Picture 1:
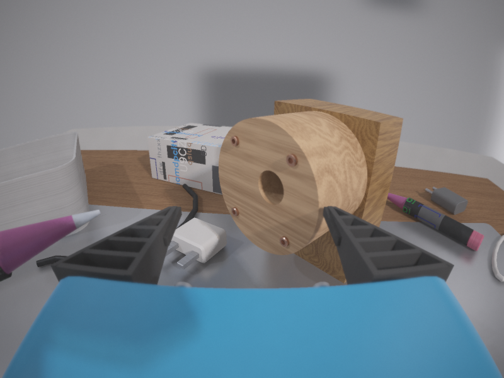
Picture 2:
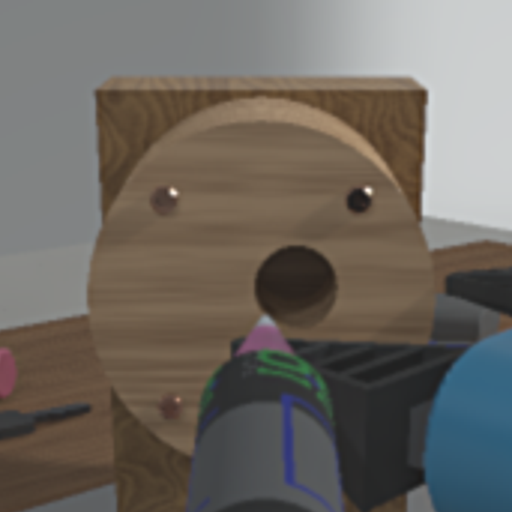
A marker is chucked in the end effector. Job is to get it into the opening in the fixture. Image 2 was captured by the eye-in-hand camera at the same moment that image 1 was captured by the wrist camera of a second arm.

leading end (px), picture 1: (99, 211)
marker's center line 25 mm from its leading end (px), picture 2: (265, 371)
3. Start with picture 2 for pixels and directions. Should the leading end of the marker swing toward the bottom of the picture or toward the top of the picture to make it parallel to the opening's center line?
down
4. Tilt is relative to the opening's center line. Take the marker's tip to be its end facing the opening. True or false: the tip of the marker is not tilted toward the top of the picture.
False
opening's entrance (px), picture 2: (295, 288)
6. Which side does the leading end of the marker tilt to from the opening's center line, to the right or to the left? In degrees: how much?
0°
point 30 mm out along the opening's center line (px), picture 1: (224, 205)
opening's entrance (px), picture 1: (270, 187)
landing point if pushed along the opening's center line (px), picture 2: (265, 230)
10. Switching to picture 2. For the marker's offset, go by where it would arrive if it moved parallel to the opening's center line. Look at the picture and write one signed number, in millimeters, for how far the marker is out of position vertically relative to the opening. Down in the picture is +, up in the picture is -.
-13 mm
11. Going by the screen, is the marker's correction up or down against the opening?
The correction is down on the screen.
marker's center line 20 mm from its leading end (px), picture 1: (52, 231)
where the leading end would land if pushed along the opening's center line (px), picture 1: (262, 161)
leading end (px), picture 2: (265, 321)
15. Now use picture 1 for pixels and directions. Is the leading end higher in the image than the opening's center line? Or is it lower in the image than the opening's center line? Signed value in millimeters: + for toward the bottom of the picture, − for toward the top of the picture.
-14
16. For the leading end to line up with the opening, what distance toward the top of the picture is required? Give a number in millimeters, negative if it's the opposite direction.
-14
